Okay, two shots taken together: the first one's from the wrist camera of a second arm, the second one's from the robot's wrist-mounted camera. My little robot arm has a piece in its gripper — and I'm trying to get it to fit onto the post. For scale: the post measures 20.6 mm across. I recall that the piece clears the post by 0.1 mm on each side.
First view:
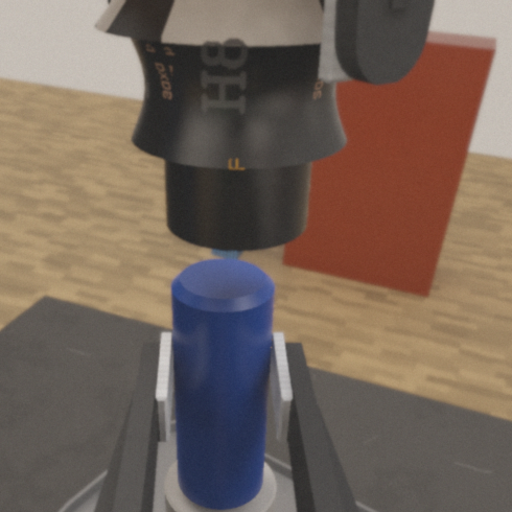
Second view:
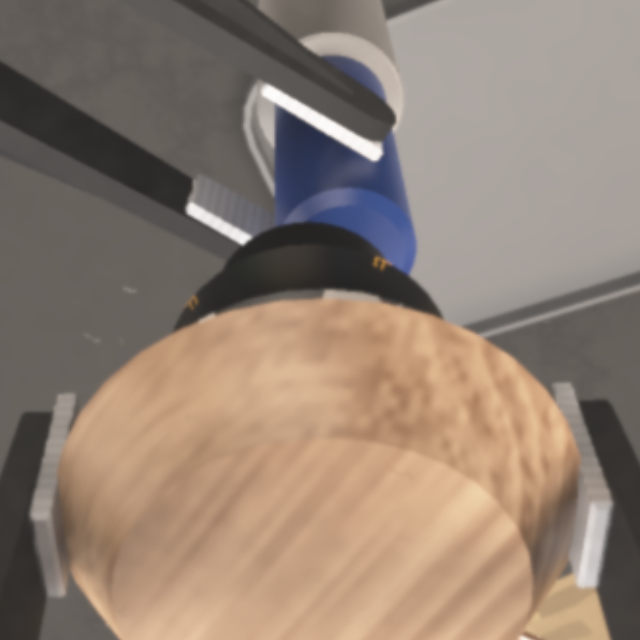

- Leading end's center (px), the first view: (236, 222)
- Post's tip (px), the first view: (222, 277)
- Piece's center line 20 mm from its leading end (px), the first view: (238, 106)
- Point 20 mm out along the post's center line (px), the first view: (224, 178)
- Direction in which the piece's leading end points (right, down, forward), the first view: [0.00, 0.86, 0.51]
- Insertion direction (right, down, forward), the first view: [0.00, 0.86, 0.51]
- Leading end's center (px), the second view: (306, 301)
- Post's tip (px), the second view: (346, 257)
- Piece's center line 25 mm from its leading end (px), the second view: (312, 416)
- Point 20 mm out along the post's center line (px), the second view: (355, 334)
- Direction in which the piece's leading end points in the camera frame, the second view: [0.01, -0.56, 0.83]
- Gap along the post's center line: 1.42 cm
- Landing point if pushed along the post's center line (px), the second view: (303, 249)
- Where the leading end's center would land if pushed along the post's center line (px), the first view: (234, 292)
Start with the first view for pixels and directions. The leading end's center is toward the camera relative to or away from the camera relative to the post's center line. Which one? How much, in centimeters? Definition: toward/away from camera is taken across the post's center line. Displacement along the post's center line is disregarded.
Toward, 0.60 cm
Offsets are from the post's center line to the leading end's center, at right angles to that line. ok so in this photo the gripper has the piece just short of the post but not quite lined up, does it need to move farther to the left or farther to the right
farther to the left
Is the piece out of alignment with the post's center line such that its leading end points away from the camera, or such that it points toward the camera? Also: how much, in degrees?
0 degrees
